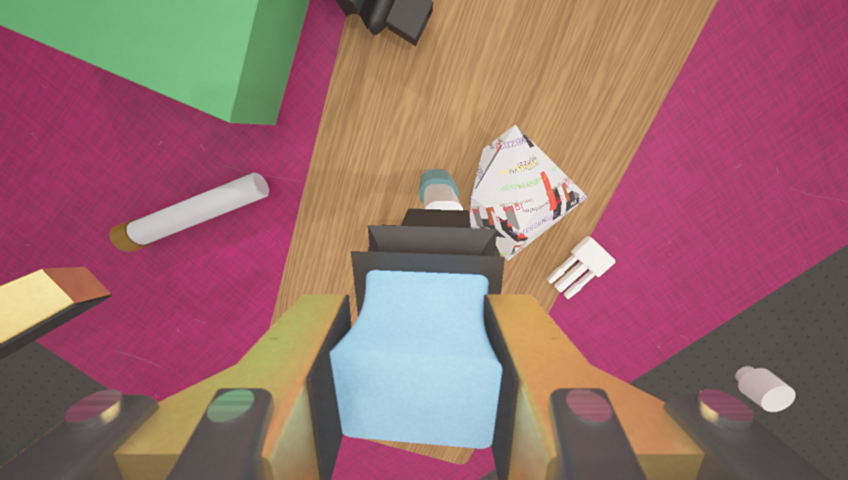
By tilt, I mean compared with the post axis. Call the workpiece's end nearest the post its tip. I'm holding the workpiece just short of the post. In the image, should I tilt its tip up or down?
Down

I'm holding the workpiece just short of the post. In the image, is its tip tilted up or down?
Up

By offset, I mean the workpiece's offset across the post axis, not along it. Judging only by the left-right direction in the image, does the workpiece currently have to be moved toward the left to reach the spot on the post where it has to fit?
No

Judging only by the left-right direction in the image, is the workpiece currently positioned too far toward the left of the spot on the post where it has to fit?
Yes

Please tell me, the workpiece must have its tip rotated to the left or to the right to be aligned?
To the left.
